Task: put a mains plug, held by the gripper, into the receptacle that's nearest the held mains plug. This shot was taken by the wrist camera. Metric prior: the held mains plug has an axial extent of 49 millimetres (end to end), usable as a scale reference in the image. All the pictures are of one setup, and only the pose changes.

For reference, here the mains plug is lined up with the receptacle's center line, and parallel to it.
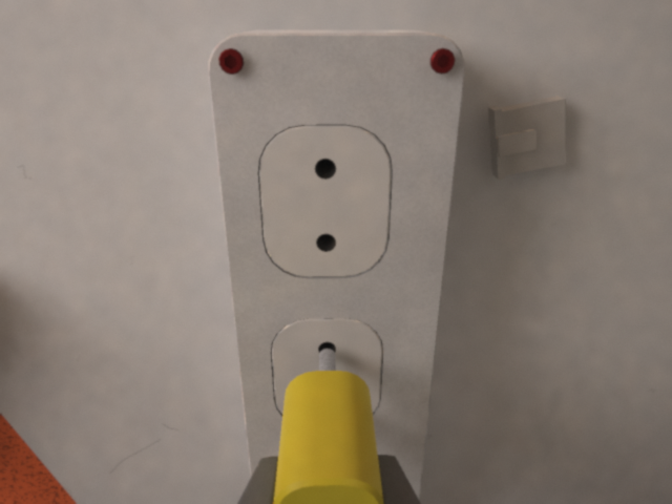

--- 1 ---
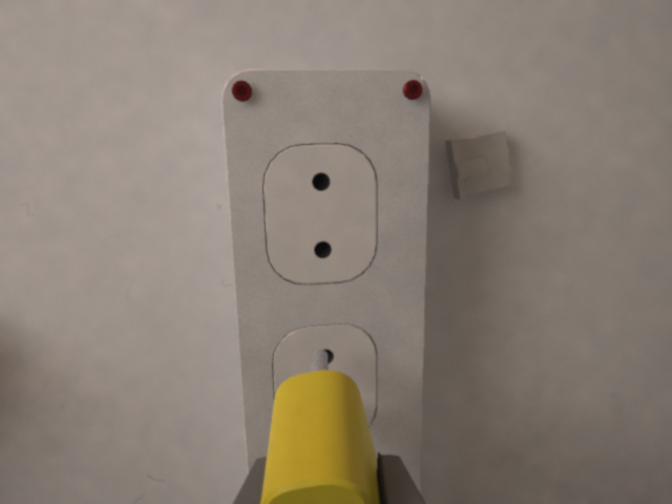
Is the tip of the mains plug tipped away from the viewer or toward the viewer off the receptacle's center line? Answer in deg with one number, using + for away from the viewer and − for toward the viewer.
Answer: -10
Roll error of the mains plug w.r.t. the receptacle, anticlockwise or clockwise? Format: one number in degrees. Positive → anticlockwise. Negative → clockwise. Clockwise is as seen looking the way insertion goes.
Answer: +13
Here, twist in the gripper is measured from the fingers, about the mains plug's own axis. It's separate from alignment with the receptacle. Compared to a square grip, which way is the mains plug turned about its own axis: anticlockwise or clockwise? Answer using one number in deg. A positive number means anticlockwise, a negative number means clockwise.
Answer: +13
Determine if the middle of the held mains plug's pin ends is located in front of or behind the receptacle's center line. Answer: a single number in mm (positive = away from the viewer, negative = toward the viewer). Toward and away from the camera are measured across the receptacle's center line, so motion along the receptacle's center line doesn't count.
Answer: -5.6
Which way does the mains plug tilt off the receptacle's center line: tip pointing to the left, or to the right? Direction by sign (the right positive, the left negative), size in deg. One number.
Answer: +10
